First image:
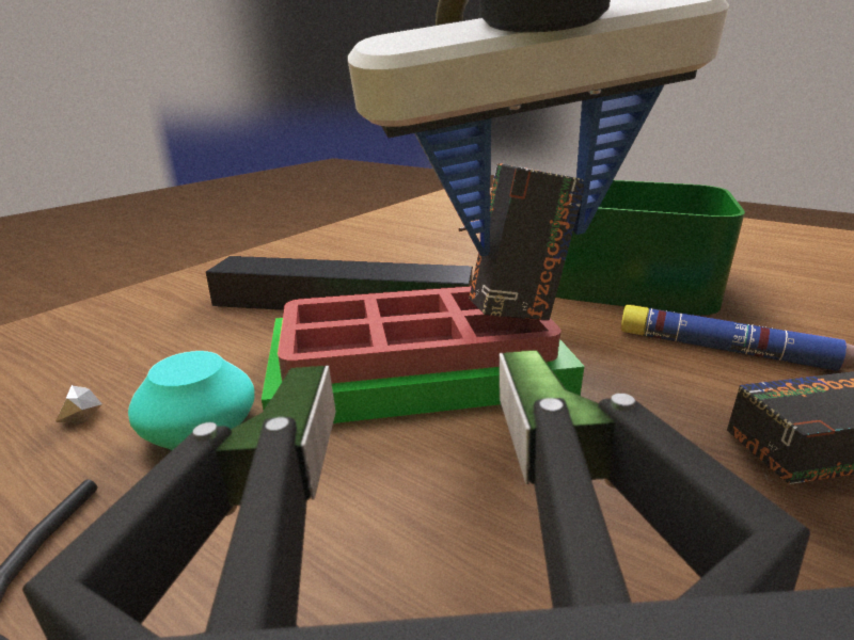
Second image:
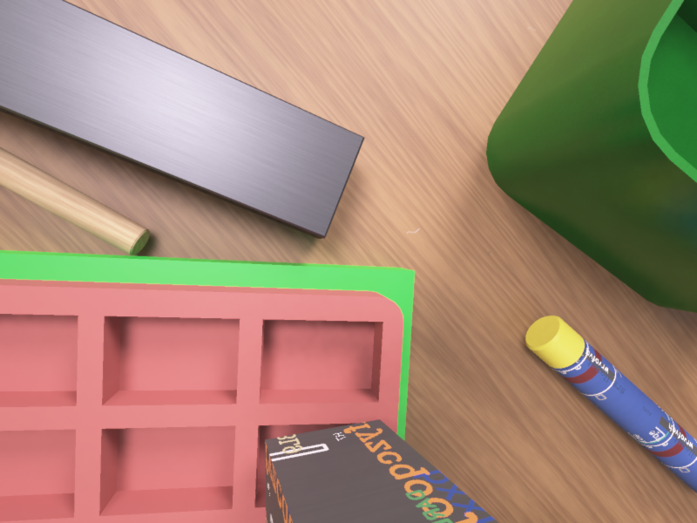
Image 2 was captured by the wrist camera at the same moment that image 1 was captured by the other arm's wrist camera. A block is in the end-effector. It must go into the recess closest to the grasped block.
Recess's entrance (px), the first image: [505, 323]
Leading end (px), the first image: [507, 310]
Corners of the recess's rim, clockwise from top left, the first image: [463, 315], [530, 310], [548, 330], [476, 337]
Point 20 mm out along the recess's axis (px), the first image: [507, 287]
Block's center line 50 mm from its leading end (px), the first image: [530, 216]
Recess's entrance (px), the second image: [317, 464]
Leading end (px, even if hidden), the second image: [325, 469]
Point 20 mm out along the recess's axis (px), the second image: [323, 508]
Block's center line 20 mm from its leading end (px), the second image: [349, 508]
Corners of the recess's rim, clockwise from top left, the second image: [258, 425], [377, 422], [372, 501], [254, 507]
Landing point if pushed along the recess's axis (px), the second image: [323, 457]
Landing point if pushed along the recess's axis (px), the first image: [507, 321]

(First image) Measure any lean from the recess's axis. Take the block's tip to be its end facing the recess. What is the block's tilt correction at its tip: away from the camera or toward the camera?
The tip needs 8.3° away from the camera.

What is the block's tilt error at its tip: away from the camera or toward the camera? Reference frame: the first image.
The tip is off by 8.3° toward the camera.

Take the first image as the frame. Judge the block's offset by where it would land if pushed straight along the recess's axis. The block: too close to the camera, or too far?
Too far

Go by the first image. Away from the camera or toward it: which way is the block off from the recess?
away

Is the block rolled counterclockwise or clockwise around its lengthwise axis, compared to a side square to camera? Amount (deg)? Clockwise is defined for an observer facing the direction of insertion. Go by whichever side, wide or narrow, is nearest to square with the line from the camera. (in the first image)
Counterclockwise, 26.4 degrees

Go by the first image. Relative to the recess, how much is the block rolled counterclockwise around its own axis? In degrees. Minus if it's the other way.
+3.2

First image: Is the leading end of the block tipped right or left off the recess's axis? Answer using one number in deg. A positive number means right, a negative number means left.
-9.1

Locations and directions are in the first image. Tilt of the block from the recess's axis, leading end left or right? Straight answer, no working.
Left

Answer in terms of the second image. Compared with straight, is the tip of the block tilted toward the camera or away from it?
The tip is tilted 2.4° away from the camera.
